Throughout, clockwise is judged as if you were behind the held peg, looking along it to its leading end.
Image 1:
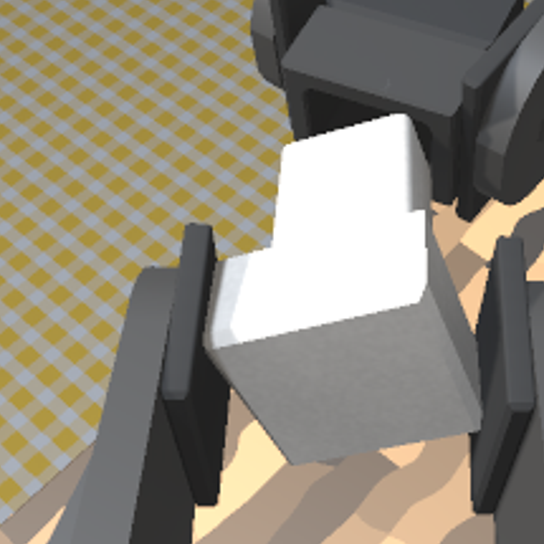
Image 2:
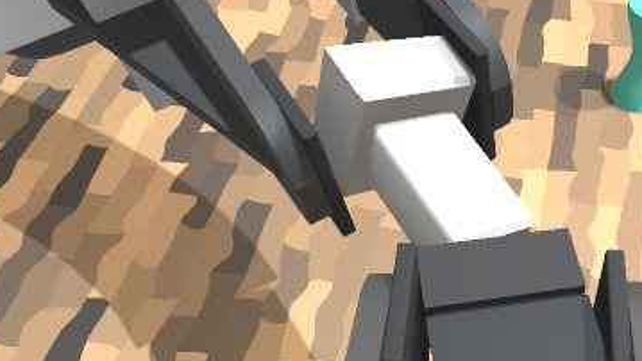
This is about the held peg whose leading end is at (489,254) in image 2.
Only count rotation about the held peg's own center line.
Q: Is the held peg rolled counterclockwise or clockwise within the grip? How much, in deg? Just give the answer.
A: 21° counterclockwise

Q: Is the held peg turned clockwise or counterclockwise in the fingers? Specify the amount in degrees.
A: 21° counterclockwise
